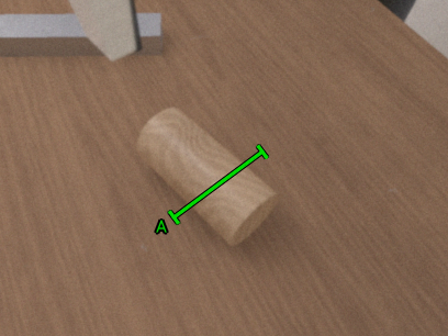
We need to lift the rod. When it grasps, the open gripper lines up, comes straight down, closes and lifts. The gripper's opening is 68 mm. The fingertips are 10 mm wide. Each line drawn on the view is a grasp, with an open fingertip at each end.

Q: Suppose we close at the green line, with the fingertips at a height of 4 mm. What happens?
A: It's held firmly, and lifts cleanly.
